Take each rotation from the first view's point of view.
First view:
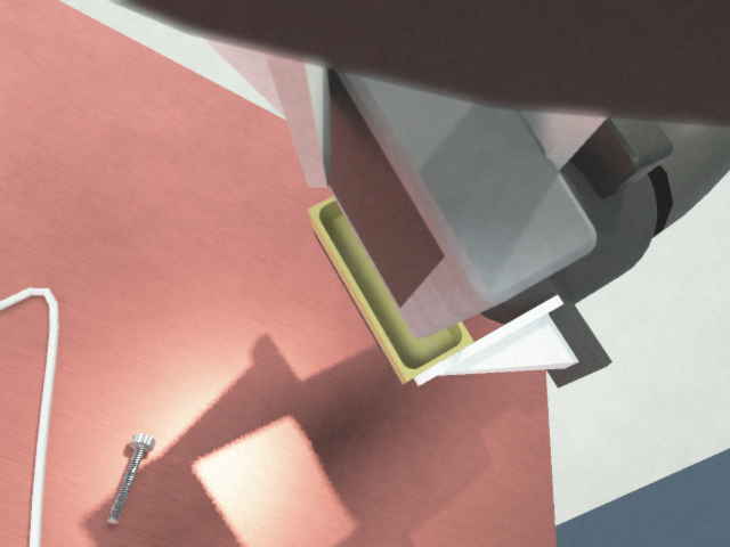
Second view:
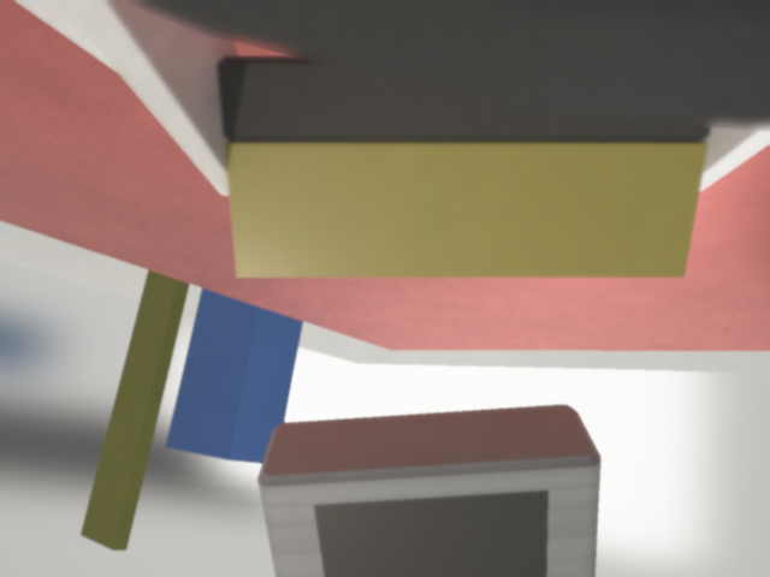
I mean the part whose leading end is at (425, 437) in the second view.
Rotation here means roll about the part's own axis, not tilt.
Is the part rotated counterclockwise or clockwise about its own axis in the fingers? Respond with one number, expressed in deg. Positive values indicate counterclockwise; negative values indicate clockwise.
29
